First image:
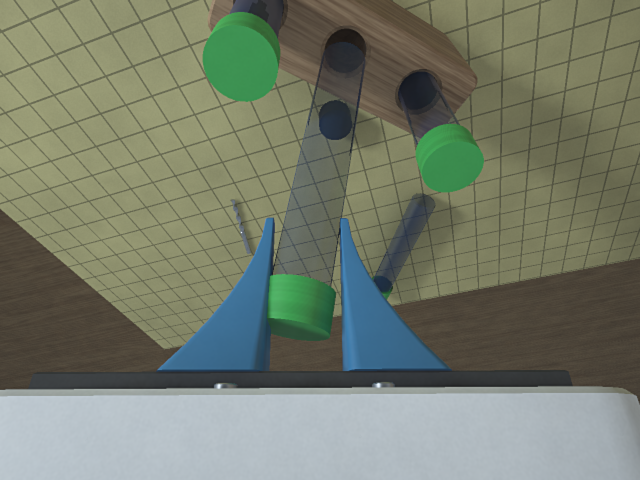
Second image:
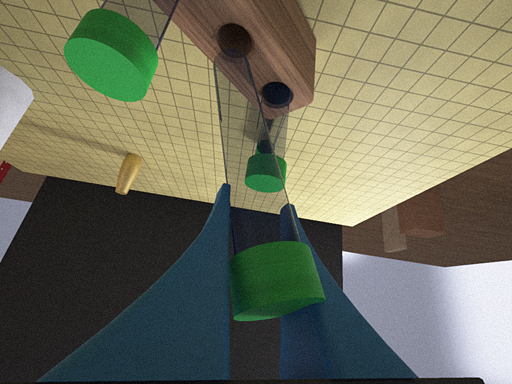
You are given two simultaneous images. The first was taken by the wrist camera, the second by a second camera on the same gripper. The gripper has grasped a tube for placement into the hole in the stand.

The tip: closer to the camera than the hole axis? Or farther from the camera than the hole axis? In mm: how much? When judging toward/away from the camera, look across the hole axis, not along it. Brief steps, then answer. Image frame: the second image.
The second image: tip at [231, 66], hole at [233, 44]
The first image: tip at [343, 60], hole at [345, 52]
Let g be the gap along the axis, d the offset away from the second image's camera, and s the offset to the right in the second image
s ≈ 1.5 mm
In the second image it looks 10.0 mm out along the axis: 0.6 g + 0.8 d - 0.01 s = 10.0
In the first image it looks 2.7 mm out along the axis: 0.33 g - 0.94 d - 0.09 s = 2.7
Solving: g = 14.1 mm, d = 1.9 mm
Final answer: farther, 1.9 mm
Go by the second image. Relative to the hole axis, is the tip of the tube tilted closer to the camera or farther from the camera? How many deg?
farther, 17 degrees
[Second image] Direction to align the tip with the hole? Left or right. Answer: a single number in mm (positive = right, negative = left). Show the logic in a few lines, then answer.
Tip at [231, 66], hole at [233, 44]
Gap along the axis ≈ 14.0 mm
Pushed straight in, it lands at [235, 48]
Its miss has a component of 2.8 px right
Scale that way ≈ 1.92 px/mm
Offset = 2.8 / 1.92 = 1.5 mm
Final answer: -1.5
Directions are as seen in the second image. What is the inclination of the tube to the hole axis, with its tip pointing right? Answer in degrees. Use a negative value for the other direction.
-12
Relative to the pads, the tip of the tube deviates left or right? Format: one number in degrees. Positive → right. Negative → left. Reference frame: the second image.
-9
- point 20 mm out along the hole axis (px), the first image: [348, 70]
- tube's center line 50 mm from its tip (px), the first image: [326, 151]
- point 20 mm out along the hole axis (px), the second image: [227, 70]
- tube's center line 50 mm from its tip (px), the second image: [243, 128]
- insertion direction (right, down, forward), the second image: [0.13, -0.91, 0.39]
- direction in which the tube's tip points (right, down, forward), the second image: [-0.17, -0.81, 0.57]
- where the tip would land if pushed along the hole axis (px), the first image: [342, 48]
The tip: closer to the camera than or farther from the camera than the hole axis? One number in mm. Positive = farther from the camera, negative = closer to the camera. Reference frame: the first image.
-2.1
